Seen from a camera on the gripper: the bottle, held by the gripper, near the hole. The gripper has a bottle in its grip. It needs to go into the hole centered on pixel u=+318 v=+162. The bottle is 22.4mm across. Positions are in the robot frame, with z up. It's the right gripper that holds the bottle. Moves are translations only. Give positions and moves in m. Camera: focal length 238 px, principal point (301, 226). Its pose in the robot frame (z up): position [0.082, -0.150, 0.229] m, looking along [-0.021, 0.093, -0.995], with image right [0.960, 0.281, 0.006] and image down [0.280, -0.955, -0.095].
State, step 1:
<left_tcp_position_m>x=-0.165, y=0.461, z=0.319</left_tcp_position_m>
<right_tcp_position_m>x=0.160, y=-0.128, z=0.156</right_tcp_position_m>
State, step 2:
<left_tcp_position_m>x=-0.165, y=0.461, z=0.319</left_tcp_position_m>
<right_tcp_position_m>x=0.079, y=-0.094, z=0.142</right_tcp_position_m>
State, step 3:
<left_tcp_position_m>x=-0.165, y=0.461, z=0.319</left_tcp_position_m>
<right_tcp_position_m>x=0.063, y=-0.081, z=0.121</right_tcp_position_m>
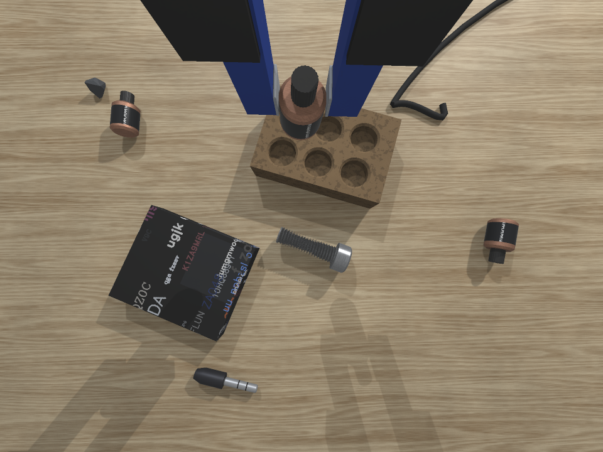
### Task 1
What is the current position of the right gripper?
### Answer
x=0.063, y=-0.081, z=0.121

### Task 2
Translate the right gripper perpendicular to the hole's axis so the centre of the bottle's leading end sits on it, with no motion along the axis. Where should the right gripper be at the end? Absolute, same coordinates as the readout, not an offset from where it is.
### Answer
x=0.077, y=-0.073, z=0.121
